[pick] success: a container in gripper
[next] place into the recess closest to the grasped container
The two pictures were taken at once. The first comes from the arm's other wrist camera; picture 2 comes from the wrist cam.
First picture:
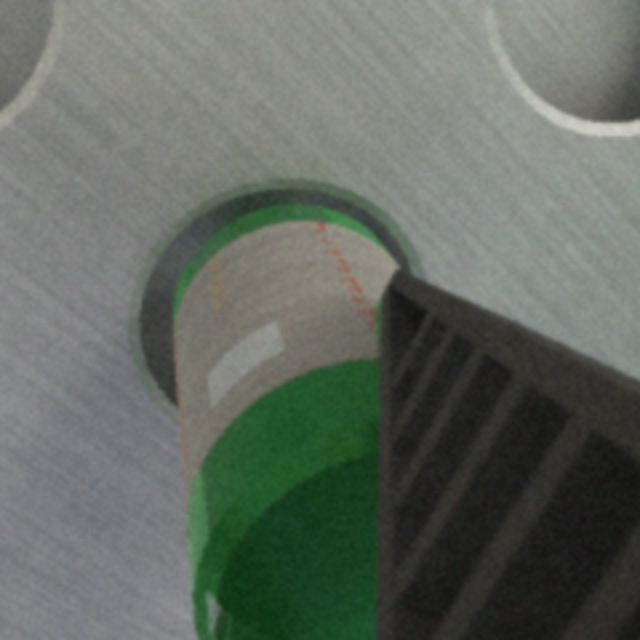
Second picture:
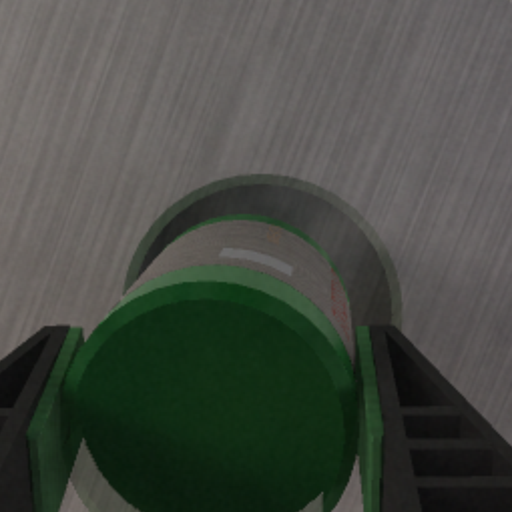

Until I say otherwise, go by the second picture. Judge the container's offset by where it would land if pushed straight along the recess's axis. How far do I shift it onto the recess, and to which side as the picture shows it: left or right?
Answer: 3.1 mm to the right

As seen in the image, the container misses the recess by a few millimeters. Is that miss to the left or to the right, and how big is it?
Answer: To the left, 3.1 mm
